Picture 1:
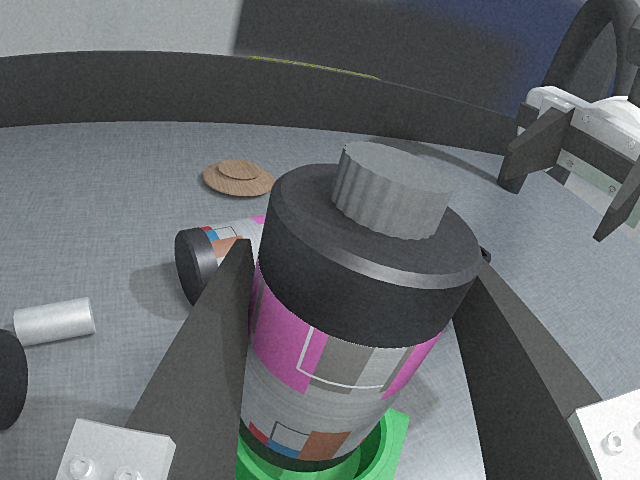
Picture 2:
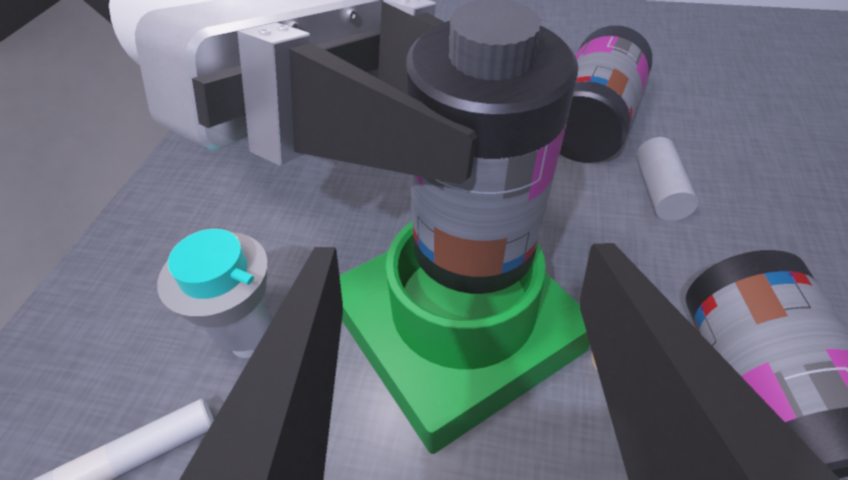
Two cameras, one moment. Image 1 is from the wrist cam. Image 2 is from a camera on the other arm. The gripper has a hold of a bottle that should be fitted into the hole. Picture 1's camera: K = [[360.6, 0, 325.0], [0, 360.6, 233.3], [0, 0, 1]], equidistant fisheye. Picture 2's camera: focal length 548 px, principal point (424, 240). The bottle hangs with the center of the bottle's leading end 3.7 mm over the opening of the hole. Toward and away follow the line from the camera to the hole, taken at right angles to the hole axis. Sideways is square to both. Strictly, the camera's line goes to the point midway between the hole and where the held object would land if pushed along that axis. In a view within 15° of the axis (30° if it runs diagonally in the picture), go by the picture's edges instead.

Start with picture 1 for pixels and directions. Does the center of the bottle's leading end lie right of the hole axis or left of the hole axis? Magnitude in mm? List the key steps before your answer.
Leading end at (299, 413), hole at (314, 419)
Gap along the axis ≈ 3.7 mm
Pushed straight in, it lands at (297, 417)
Its miss has a component of 15.7 px left
Scale that way ≈ 2.33 px/mm
Offset = 15.7 / 2.33 = 6.7 mm
=> 6.7 mm left
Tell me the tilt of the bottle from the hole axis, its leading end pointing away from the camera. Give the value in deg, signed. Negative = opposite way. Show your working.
Leading end at (299, 413)
50 mm back along its center line: (331, 338)
If it were straight, that would be at (328, 343)
The difference has a component of 6.1 px away from the camera
At about 2.32 px/mm, that's 6.1 / 2.32 = 2.6 mm
Its top leans asin(2.6 / 50) = 3° that way, so its leading end points toward the camera
=> -3
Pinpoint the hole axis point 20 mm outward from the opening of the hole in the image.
(325, 398)
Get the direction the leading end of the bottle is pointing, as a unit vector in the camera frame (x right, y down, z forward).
[-0.26, 0.83, 0.50]
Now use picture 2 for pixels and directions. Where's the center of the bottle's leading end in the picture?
(473, 246)
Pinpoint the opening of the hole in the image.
(464, 260)
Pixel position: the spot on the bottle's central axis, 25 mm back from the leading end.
(477, 209)
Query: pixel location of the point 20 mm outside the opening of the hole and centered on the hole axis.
(465, 231)
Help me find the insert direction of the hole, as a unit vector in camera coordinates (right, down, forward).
[0.04, 0.67, 0.74]
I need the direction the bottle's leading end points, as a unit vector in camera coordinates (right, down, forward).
[0.01, 0.64, 0.77]
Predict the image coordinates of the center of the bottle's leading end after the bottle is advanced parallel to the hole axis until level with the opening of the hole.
(473, 251)
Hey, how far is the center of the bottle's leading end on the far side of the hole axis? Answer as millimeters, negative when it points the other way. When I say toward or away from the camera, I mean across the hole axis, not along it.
+5.9
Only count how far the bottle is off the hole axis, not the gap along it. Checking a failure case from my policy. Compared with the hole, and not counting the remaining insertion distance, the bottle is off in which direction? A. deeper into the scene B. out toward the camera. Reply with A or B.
A
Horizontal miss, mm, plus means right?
3.9 mm
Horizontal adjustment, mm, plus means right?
-3.9 mm
